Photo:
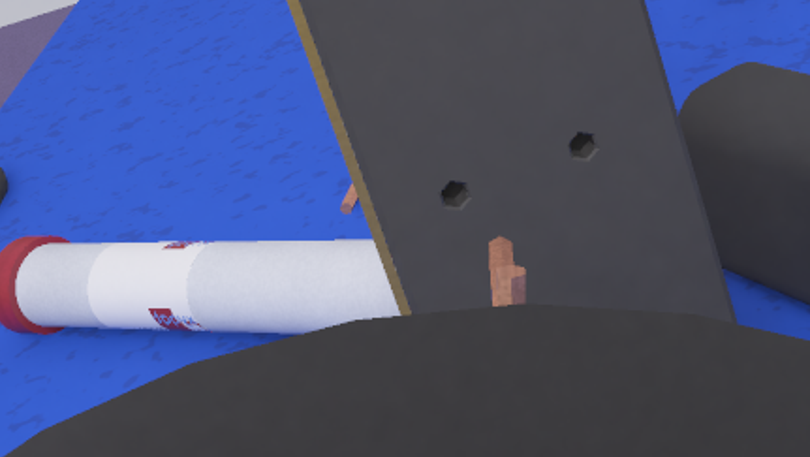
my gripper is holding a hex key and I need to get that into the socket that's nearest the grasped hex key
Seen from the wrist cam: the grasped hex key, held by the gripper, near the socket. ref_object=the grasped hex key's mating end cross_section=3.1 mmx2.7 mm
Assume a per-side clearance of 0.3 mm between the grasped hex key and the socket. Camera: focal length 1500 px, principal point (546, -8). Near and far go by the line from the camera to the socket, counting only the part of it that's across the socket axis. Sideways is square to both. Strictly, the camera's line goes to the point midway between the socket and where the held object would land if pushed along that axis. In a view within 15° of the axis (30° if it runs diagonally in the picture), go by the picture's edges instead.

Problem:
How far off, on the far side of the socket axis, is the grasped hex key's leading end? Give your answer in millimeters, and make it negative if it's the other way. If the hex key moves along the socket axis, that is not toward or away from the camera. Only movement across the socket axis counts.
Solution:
-0.6
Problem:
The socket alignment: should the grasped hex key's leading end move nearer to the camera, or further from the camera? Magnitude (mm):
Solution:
further, 0.6 mm
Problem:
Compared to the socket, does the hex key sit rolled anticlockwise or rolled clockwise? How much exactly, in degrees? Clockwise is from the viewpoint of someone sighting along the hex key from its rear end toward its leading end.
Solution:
clockwise, 17°
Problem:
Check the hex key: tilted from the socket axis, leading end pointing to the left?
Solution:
no
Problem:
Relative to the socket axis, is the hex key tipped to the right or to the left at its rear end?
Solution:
left
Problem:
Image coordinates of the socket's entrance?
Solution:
(455, 195)
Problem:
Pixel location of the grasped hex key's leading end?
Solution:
(500, 247)
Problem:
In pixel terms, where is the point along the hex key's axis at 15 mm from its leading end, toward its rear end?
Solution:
(504, 301)
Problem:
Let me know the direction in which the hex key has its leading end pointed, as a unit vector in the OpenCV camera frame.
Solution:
[-0.06, -0.23, 0.97]
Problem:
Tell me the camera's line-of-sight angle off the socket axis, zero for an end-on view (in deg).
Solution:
23°
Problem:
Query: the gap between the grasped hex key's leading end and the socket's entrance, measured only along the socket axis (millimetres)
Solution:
21.7 mm
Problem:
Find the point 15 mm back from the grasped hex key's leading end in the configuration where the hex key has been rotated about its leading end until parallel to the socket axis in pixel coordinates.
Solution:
(529, 299)
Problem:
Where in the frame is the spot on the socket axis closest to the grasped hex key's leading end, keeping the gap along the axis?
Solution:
(489, 258)
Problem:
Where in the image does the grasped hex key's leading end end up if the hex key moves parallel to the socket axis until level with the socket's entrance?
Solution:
(465, 185)
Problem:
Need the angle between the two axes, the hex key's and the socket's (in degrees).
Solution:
11°
